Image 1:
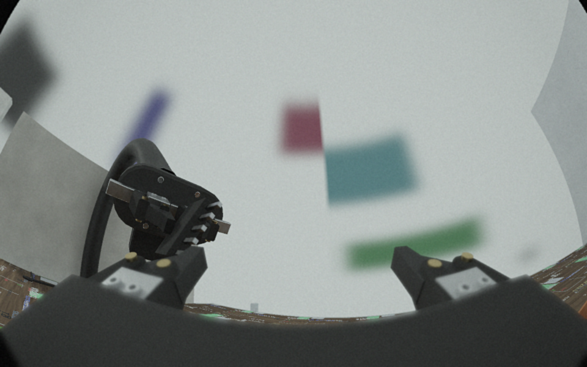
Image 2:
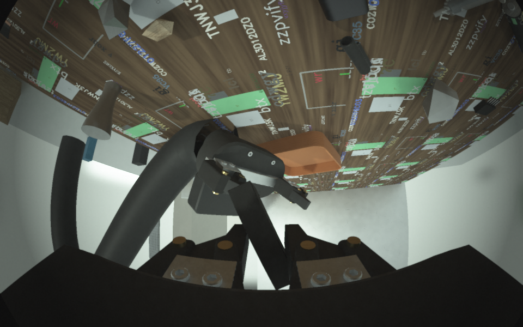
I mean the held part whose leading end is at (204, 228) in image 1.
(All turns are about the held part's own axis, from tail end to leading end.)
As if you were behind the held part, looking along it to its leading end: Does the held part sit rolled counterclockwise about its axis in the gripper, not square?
Yes
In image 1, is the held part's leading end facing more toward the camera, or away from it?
Toward
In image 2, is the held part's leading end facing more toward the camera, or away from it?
Away
